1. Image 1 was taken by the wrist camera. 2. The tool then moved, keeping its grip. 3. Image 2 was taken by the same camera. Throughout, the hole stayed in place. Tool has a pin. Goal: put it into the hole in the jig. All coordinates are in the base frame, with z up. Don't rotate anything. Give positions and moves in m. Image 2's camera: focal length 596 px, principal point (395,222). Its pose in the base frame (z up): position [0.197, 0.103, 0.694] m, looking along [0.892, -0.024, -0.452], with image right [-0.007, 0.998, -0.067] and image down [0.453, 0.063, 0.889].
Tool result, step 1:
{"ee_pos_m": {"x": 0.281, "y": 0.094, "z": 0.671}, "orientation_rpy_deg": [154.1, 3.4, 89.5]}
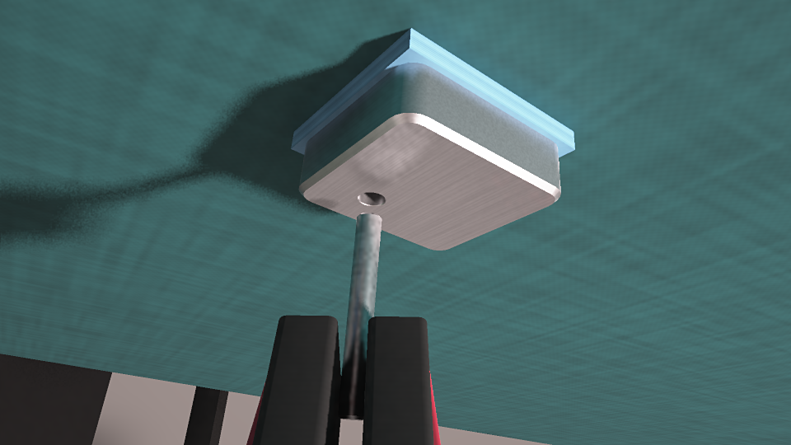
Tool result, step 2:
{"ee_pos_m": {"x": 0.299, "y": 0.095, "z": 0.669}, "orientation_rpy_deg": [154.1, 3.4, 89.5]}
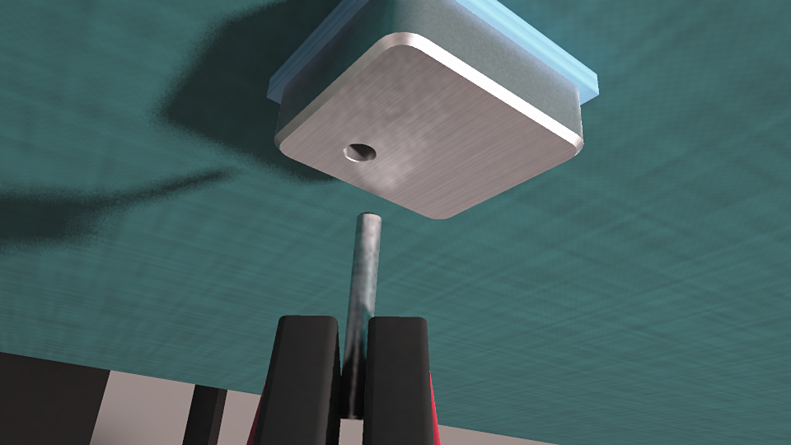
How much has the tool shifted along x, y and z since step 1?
{"x": 0.018, "y": 0.001, "z": -0.002}
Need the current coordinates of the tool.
{"x": 0.299, "y": 0.095, "z": 0.669}
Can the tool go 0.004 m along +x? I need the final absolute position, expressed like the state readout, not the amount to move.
{"x": 0.303, "y": 0.095, "z": 0.669}
